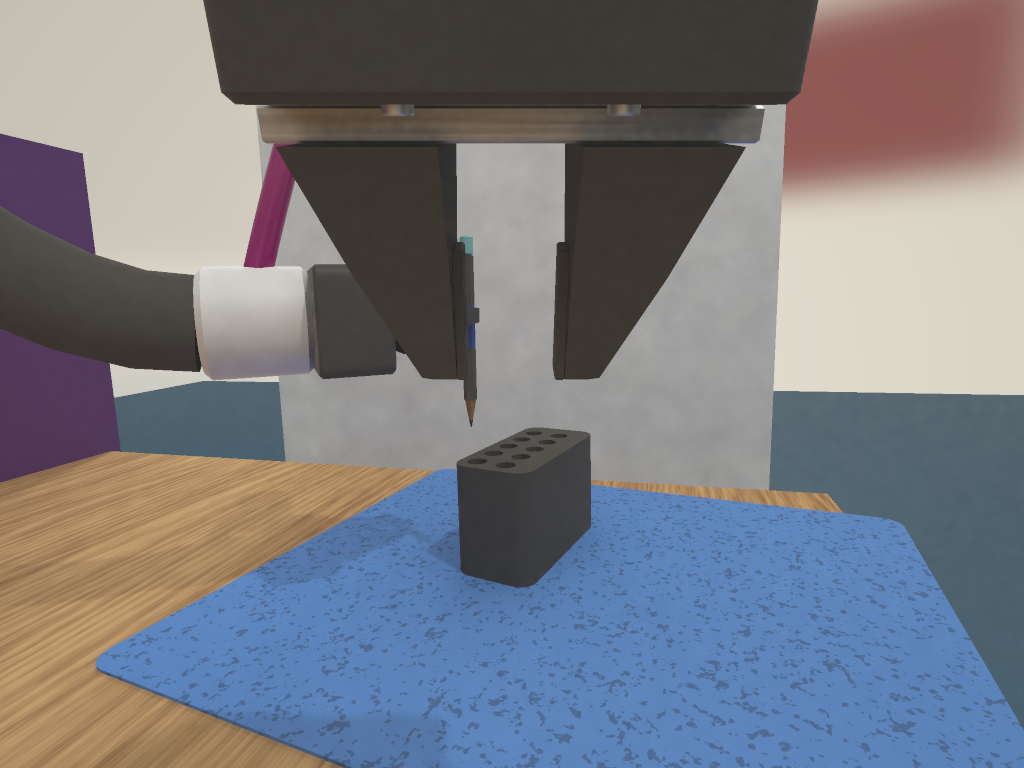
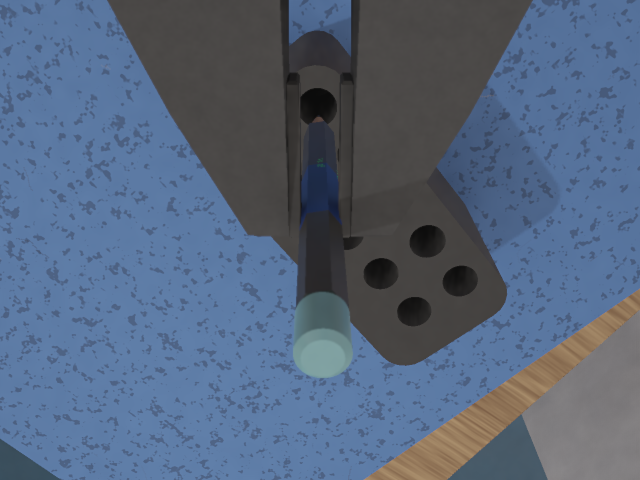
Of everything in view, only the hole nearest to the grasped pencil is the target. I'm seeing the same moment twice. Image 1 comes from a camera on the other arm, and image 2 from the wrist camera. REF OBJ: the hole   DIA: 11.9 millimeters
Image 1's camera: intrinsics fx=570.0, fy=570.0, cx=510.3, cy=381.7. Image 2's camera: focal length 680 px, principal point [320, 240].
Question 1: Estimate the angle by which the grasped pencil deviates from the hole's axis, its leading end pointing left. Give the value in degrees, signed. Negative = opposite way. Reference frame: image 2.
0
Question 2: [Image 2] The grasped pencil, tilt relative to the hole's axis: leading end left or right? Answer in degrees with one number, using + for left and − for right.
0
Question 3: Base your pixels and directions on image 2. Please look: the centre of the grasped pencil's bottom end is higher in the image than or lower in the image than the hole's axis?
Higher
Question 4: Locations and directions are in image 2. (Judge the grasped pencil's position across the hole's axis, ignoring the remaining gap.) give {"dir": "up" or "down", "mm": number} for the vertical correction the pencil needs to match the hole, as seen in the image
{"dir": "down", "mm": 3.0}
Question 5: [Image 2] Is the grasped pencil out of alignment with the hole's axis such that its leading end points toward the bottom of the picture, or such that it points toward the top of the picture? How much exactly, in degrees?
Up, 1°
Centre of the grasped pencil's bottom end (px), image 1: [471, 426]
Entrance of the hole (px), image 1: [477, 461]
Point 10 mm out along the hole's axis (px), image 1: [476, 445]
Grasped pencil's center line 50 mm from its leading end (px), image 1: [468, 341]
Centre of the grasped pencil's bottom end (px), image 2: [318, 116]
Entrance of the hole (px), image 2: [317, 107]
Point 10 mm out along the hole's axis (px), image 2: [317, 116]
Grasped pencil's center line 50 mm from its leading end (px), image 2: [319, 184]
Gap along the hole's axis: 21.2 mm
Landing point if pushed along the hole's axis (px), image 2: [318, 97]
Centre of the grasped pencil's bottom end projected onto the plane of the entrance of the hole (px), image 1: [472, 461]
